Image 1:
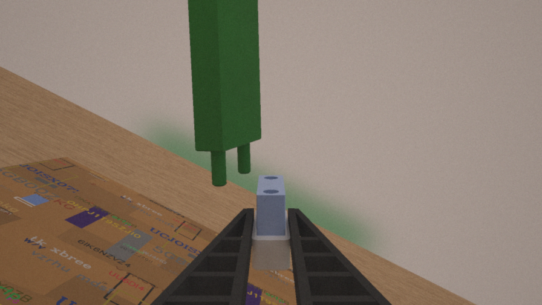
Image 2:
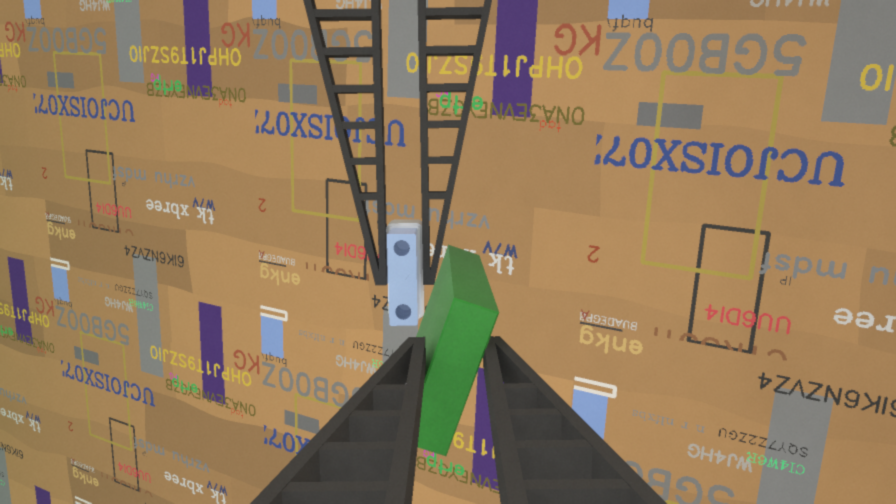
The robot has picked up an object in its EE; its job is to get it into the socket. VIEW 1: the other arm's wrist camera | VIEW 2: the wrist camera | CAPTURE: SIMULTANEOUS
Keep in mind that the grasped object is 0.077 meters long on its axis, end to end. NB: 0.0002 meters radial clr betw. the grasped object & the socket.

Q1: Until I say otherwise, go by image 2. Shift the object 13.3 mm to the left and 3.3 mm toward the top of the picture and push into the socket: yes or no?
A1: No. Twist the object 20° anticlockwise, as seen from its back end. Then make that move, and slide it straight in.
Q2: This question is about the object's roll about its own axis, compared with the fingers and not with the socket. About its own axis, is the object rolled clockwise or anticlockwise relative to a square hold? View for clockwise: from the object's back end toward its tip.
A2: Clockwise
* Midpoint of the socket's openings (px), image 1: (271, 184)
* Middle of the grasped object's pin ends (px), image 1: (232, 178)
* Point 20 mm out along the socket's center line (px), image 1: (271, 125)
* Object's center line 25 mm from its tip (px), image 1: (230, 106)
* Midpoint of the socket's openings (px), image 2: (402, 280)
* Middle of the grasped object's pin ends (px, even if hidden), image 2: (445, 291)
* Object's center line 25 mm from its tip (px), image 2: (446, 312)
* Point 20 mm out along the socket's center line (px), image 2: (397, 295)
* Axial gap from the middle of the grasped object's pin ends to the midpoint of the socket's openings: 1.1 mm
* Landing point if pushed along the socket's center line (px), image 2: (445, 290)
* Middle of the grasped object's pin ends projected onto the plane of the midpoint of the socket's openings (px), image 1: (232, 181)
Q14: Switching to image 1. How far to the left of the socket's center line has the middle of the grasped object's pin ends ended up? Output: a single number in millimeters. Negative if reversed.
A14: 13.0
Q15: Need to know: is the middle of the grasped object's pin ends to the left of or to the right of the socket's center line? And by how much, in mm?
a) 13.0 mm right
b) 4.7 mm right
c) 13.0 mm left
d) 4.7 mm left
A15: c
